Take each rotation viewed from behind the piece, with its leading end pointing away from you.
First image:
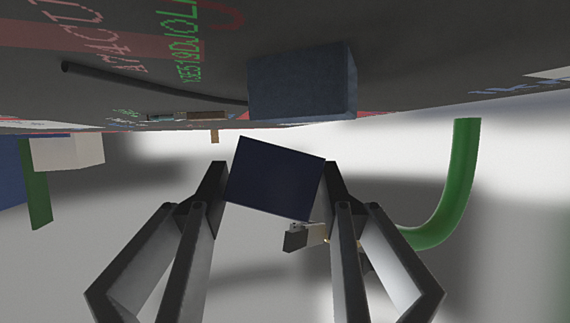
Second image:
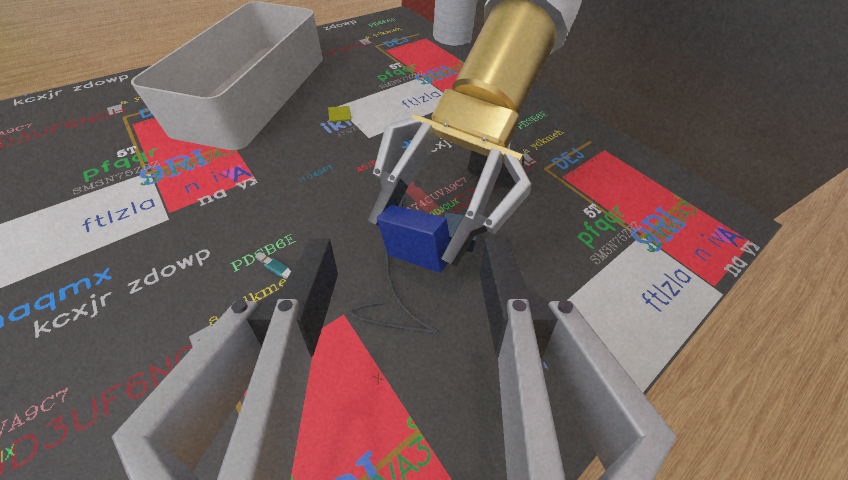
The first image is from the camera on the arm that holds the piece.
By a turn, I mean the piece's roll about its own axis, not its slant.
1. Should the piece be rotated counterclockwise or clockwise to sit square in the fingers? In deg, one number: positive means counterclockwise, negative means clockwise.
15
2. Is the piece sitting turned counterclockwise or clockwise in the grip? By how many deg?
clockwise, 15°
